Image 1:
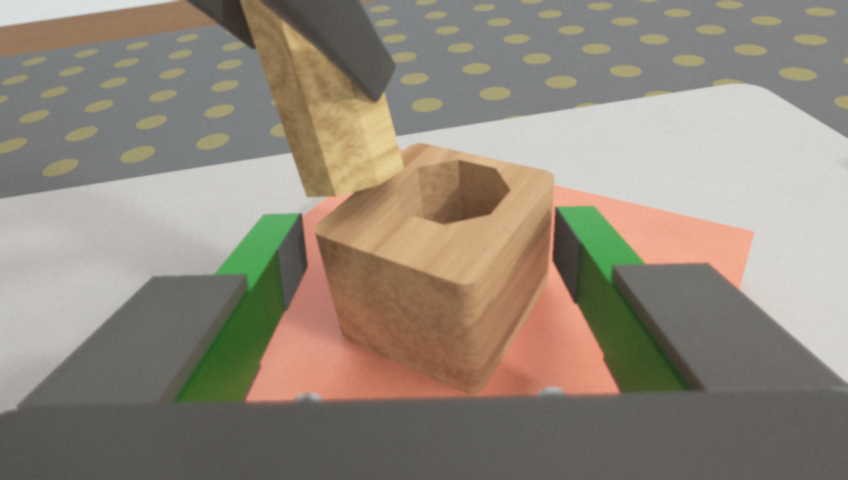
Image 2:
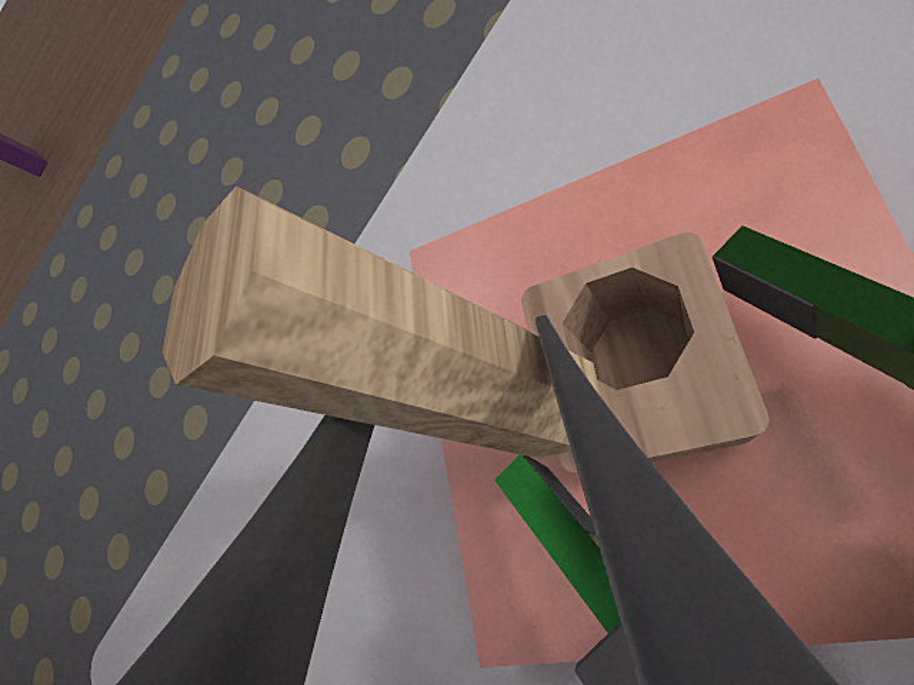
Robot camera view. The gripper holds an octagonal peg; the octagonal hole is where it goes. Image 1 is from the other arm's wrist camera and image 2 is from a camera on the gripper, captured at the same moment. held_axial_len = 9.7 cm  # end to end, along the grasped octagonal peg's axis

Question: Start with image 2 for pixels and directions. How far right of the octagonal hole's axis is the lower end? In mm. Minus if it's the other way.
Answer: -21
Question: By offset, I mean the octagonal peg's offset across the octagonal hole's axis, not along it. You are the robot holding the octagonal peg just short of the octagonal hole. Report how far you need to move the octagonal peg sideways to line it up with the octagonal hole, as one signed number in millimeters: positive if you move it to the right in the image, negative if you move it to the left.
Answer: +21 mm
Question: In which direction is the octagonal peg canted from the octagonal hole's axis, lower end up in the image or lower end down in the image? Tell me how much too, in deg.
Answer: 5° down
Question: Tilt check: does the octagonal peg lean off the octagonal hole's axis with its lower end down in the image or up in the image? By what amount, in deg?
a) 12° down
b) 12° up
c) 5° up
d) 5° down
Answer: d
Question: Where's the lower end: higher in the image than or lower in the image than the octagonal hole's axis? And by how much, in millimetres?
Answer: 21 mm lower
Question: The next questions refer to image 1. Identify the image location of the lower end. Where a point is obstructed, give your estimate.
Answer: (354, 178)
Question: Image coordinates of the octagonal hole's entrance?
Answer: (451, 189)
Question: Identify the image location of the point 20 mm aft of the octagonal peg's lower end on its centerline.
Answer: (335, 115)
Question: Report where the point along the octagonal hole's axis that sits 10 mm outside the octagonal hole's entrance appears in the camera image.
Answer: (449, 162)
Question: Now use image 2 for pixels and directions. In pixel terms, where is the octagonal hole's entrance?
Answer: (624, 327)
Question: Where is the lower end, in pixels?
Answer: (550, 401)
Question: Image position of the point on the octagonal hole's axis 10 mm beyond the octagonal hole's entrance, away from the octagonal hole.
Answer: (619, 318)
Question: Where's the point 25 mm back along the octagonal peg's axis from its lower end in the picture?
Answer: (496, 381)
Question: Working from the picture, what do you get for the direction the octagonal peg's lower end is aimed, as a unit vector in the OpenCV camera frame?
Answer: [0.68, 0.27, 0.68]
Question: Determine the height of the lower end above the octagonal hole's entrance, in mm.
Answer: 8
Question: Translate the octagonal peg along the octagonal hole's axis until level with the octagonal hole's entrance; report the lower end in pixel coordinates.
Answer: (557, 404)
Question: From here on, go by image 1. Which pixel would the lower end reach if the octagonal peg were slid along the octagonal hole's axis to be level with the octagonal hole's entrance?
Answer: (358, 198)
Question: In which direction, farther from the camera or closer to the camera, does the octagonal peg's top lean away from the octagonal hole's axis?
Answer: farther
